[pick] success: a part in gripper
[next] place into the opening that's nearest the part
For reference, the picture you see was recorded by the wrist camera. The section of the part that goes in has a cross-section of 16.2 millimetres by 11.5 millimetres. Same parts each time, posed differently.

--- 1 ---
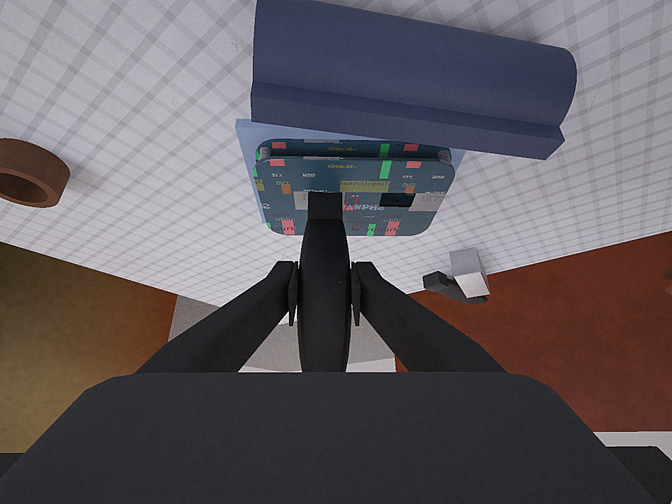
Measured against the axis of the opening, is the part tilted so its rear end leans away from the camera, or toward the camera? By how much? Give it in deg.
0°

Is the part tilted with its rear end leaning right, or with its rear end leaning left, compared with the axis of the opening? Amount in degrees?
0°

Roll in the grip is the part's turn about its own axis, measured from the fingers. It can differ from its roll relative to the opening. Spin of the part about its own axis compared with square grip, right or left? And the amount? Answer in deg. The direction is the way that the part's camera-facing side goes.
0°

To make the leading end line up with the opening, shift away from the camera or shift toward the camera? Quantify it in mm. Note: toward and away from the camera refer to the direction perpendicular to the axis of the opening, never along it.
0.0 mm

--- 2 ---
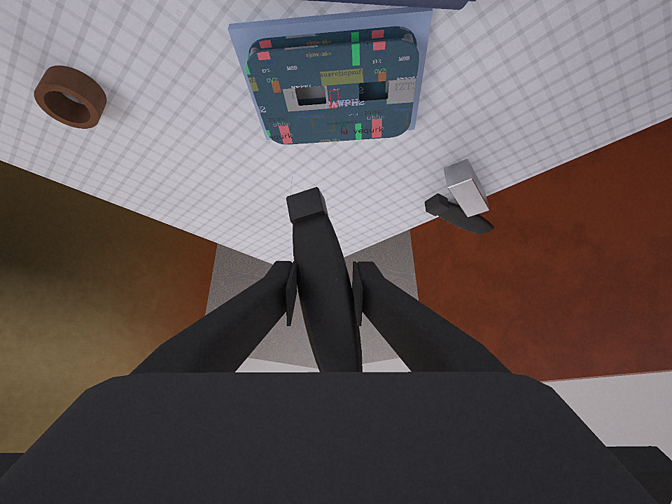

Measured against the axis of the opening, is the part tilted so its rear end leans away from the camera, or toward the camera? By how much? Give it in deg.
Away, 5°

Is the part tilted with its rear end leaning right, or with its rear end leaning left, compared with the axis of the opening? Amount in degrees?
Right, 12°

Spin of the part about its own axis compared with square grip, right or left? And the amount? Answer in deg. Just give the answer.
Left, 16°

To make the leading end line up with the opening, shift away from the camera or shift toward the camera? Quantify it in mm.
Toward, 1.6 mm

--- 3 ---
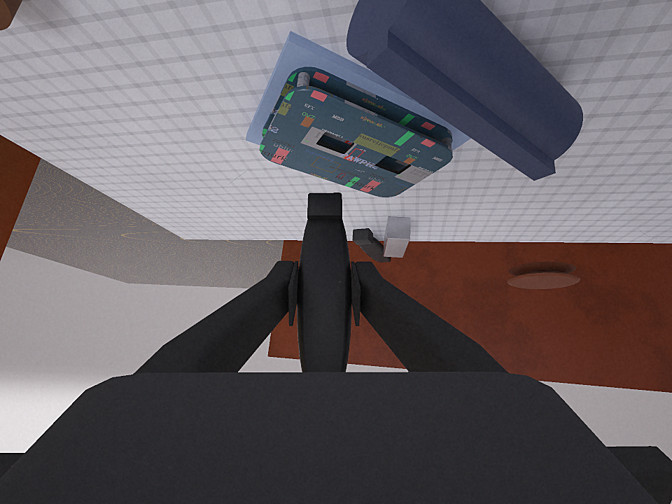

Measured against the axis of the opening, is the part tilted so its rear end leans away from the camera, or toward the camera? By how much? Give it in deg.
Toward, 10°

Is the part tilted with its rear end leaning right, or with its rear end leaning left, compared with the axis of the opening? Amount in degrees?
Right, 5°

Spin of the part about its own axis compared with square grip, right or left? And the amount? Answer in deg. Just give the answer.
Left, 2°

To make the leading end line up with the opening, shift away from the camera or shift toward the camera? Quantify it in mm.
Toward, 4.6 mm

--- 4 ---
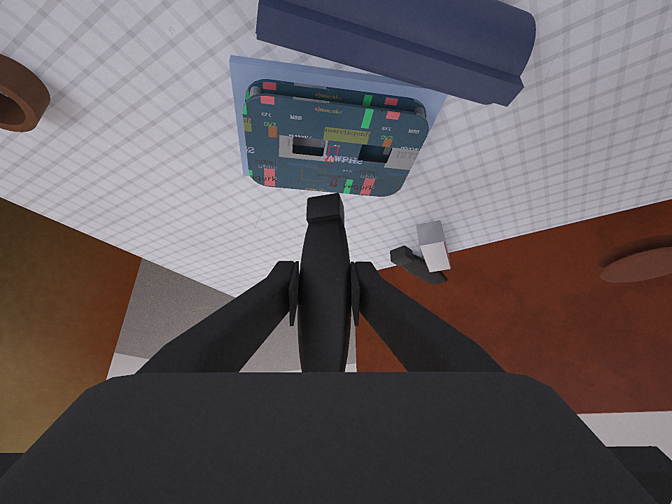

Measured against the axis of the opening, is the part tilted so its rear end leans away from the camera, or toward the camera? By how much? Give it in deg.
Toward, 2°

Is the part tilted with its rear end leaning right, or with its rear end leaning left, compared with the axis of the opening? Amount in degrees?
0°

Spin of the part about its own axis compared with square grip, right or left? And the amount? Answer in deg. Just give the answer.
Left, 15°

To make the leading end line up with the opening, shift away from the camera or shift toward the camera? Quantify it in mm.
Toward, 6.4 mm

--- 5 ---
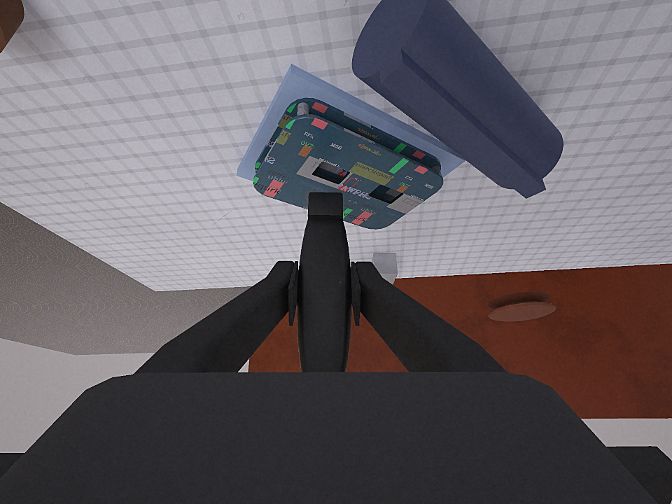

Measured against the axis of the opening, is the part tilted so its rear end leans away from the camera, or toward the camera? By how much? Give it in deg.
0°

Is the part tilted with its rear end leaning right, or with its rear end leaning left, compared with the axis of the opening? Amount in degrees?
0°

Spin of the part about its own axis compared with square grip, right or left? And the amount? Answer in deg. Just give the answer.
0°

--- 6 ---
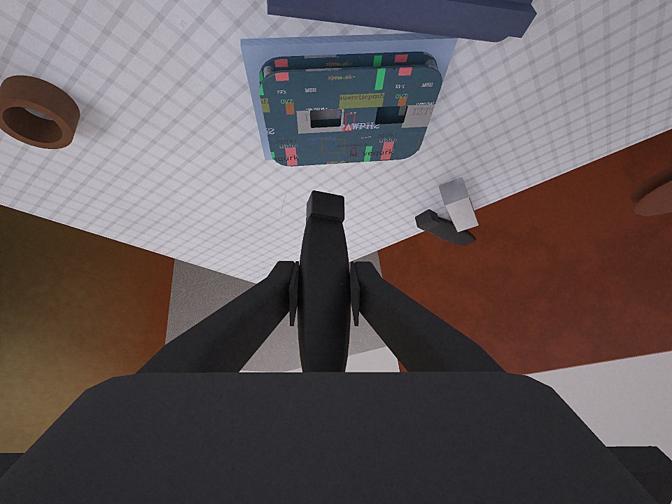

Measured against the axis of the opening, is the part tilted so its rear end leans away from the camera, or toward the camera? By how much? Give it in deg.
Toward, 1°

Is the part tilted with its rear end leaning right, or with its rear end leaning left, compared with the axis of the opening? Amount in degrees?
Left, 6°

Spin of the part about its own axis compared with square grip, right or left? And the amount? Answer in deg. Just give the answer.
Right, 16°

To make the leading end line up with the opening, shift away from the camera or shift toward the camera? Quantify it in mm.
Toward, 7.4 mm

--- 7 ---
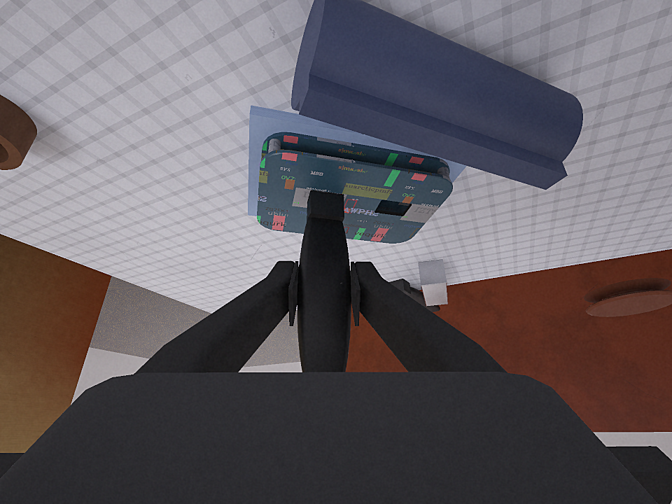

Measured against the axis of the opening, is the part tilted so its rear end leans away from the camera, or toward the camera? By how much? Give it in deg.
0°

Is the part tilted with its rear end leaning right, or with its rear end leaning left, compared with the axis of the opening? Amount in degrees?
0°

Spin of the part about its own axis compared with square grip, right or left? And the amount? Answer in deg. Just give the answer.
Right, 11°

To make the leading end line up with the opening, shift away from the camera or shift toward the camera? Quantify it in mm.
0.0 mm

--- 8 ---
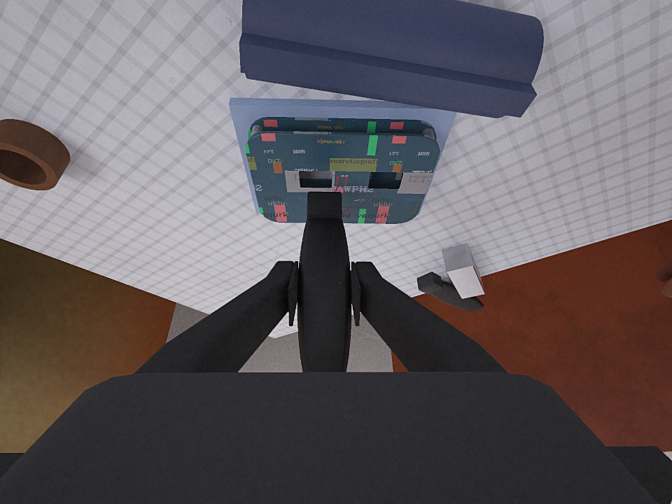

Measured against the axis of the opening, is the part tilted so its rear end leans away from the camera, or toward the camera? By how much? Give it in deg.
Away, 7°

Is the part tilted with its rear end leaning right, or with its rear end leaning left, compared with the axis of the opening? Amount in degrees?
Right, 1°

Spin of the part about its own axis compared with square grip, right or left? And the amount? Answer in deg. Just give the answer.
0°

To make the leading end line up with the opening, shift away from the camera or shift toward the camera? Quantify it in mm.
Toward, 0.1 mm
